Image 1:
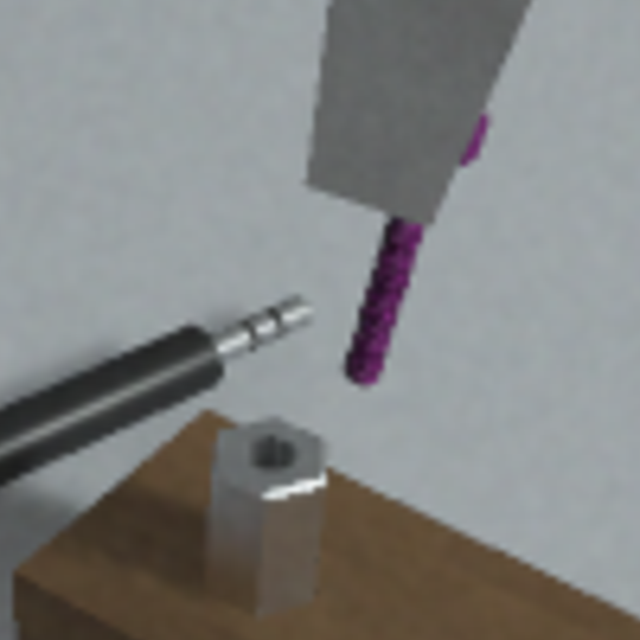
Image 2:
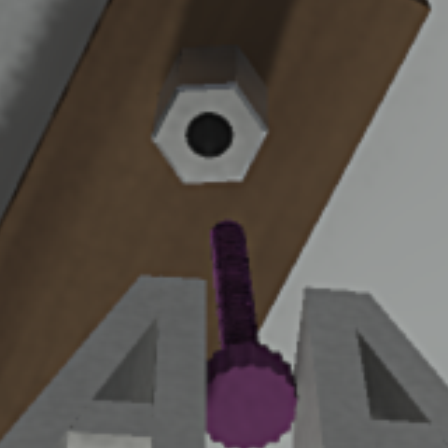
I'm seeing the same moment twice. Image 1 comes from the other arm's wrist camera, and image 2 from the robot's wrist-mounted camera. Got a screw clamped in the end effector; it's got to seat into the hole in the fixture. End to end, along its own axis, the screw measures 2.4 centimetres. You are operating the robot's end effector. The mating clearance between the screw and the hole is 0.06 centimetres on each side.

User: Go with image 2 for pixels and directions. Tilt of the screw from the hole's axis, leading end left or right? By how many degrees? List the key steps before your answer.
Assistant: Leading end at (227, 234)
20 mm back along its center line: (244, 377)
If it were straight, that would be at (223, 339)
The difference has a component of 23.5 px right
At about 14.02 px/mm, that's 23.5 / 14.02 = 1.7 mm
Its tail end leans asin(1.7 / 20) = 5° that way, so its leading end points left
=> left, 5 degrees
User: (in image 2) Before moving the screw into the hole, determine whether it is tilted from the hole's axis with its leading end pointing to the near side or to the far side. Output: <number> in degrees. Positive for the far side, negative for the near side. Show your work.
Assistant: If it were straight, the screw would be seen about 22° from end-on
It's seen about 31° from end-on
Its tail end leans 31 - 22 = 9° to the far side, so its leading end points to the near side
=> -9
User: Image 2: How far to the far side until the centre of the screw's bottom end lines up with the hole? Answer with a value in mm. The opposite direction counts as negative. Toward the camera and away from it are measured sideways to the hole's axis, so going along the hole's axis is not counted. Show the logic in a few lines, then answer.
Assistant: Image 2: leading end at (227, 234), hole at (209, 135)
Image 1: leading end at (360, 375), hole at (271, 453)
Let g be the gap along the axis, d the offset away from image 2's camera, and s the offset to the right in image 2
s ≈ 2.0 mm
In image 2 it looks 8.0 mm out along the axis: 0.31 g + 0.95 d - 0.02 s = 8.0
In image 1 it looks 6.4 mm out along the axis: 0.77 g - 0.1 d + 0.64 s = 6.4
Solving: g = 7.4 mm, d = 6.0 mm
=> -6.0
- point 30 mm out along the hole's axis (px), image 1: (295, 123)
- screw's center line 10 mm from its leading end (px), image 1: (393, 267)
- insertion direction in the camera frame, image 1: [-0.01, 0.78, 0.62]
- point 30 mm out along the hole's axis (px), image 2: (198, 271)
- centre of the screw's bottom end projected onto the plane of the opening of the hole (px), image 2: (228, 202)
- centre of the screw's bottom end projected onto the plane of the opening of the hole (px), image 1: (352, 450)
